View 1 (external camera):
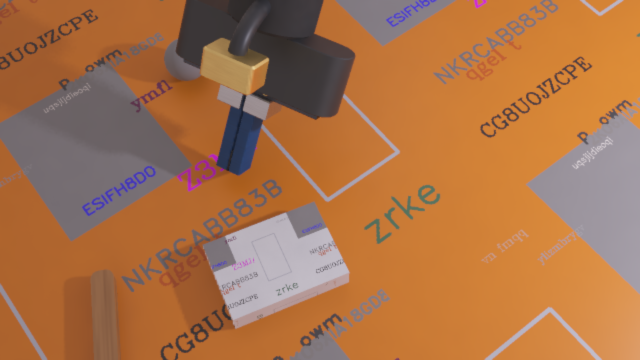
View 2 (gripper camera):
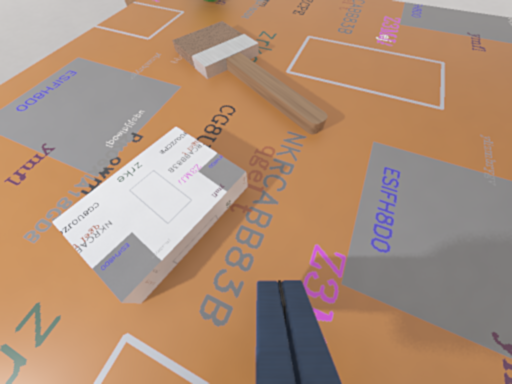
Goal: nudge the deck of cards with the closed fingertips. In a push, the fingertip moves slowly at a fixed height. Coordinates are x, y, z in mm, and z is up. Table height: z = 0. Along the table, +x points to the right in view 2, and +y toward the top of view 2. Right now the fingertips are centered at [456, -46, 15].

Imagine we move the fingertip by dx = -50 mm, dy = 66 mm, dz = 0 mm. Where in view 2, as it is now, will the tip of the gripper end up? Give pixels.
[199, 188]

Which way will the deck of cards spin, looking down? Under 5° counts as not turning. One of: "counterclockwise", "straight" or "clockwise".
counterclockwise
